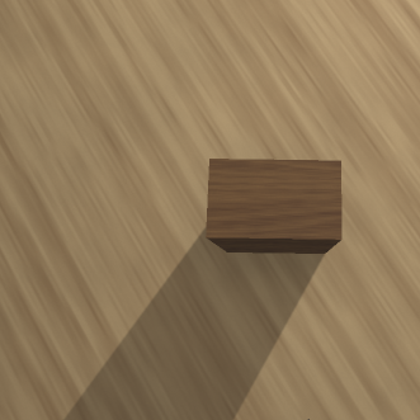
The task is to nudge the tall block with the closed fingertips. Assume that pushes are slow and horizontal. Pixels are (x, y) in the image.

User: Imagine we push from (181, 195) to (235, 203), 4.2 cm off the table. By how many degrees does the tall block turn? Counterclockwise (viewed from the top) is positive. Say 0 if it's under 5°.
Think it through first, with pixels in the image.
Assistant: In the image, it goes mostly right.
The center of mass is at (275, 213). Projected to the push's height, it's at (275, 208).
The push's line passes through the center of mass.
Pushing right, through the center of mass, slides it with almost no turn.
Answer: 0
